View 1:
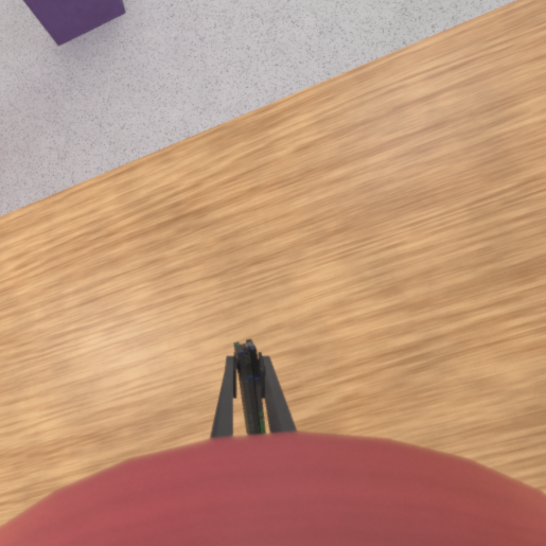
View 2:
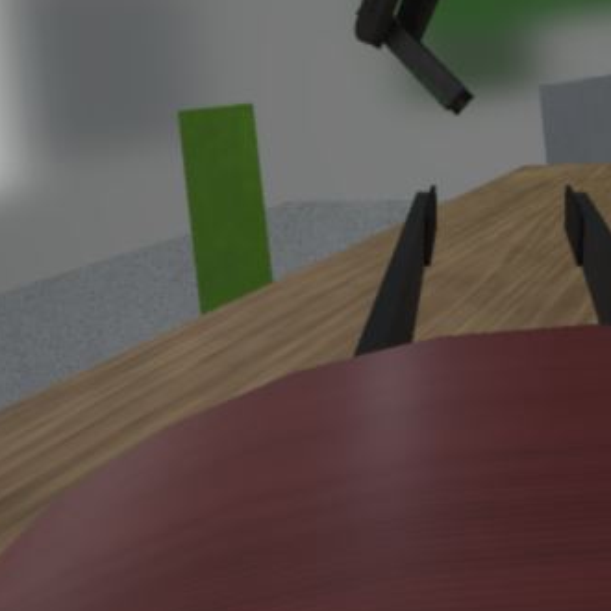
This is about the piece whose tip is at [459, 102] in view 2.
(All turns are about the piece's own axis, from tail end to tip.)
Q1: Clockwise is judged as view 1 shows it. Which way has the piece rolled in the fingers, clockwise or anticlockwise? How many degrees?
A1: 15° anticlockwise
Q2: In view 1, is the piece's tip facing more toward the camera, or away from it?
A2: away
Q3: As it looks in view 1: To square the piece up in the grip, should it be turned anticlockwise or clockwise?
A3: clockwise
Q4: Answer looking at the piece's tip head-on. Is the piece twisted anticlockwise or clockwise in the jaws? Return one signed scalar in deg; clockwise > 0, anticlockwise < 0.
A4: 15
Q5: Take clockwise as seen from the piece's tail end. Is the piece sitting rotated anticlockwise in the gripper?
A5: yes
